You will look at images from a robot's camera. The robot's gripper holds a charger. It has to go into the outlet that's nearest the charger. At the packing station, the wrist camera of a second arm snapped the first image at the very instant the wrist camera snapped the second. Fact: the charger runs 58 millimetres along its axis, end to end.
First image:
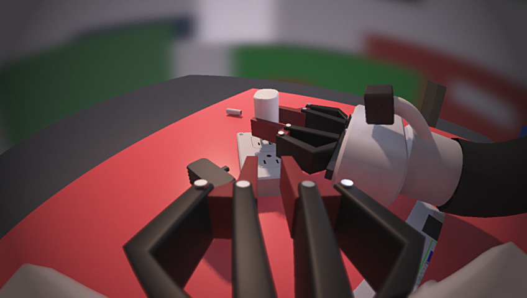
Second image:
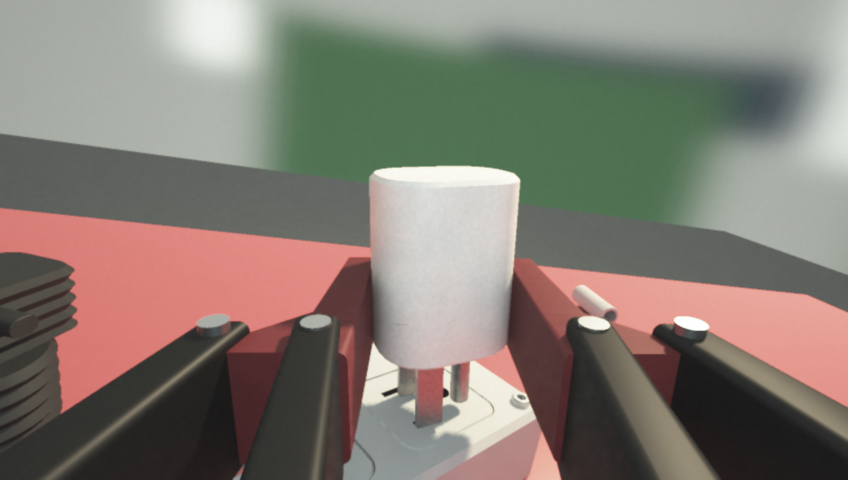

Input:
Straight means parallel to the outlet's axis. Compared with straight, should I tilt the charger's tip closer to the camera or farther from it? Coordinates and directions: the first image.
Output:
Closer to the camera.
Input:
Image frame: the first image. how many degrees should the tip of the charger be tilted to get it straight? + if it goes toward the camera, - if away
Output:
+7°
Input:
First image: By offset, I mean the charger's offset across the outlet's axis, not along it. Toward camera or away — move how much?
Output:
1 mm toward the camera.
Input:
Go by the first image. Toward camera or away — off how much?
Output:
1 mm away from the camera.
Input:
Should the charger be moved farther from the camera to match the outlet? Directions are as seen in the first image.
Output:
No
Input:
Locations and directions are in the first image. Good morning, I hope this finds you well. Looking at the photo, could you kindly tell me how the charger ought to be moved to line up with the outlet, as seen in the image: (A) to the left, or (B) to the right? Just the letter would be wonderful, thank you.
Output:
A
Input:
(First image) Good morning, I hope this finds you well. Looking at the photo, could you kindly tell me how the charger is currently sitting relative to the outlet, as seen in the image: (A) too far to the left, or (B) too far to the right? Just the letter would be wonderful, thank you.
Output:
B
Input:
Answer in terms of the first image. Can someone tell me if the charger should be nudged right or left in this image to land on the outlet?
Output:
It should be nudged left.
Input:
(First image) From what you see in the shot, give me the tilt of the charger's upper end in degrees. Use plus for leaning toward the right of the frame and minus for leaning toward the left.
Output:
-4°
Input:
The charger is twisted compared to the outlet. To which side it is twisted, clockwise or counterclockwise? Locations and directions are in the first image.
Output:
Clockwise
